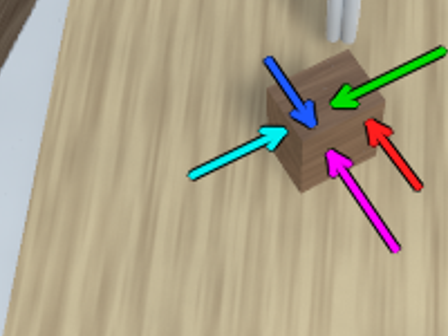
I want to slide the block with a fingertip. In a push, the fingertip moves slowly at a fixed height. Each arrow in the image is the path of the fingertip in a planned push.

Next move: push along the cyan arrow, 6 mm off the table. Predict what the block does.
It slides, and turns clockwise by about 25° (seen from above).
